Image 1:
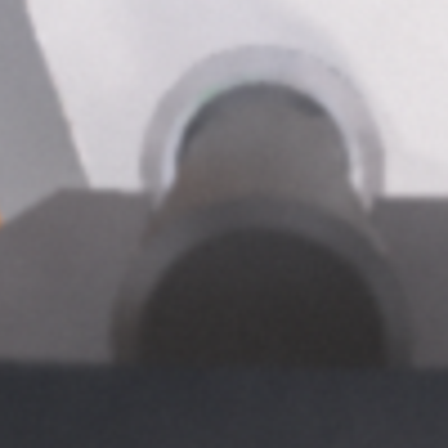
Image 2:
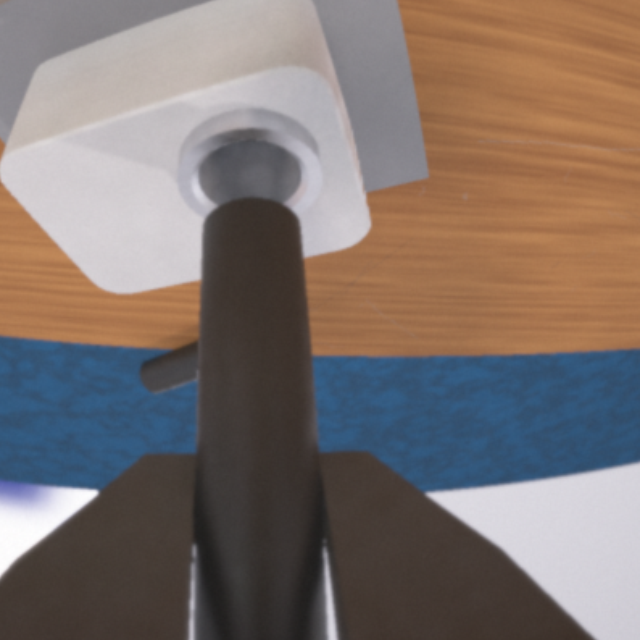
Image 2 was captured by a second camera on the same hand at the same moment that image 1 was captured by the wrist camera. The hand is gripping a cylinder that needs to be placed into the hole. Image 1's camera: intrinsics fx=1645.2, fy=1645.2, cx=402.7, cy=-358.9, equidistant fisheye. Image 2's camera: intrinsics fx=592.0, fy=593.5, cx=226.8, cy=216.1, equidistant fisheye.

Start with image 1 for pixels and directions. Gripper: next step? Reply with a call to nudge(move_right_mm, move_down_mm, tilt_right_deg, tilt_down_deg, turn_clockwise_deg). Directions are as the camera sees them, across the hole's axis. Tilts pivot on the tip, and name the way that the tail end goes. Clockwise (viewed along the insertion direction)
nudge(0.0, -0.1, 0, 2, 0)
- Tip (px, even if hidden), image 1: (262, 182)
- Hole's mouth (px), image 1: (262, 169)
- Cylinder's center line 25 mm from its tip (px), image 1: (262, 211)
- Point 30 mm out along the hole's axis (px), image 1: (263, 208)
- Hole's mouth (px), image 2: (250, 182)
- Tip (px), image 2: (251, 222)
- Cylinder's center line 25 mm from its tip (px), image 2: (254, 340)
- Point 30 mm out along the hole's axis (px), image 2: (253, 311)
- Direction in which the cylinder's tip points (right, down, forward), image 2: [0.00, -0.78, 0.62]
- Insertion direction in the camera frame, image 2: [0.00, -0.76, 0.65]
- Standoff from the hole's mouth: 10.5 mm
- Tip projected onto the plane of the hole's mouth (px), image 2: (250, 182)
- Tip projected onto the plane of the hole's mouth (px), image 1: (262, 170)
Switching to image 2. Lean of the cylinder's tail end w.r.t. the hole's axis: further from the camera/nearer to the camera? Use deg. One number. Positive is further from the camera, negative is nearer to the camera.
+2
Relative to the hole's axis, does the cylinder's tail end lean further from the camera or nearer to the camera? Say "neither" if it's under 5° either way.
neither
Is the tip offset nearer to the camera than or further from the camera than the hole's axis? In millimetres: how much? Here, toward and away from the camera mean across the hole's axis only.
0.1 mm nearer
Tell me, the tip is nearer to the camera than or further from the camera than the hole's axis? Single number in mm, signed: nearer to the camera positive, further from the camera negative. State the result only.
+0.1
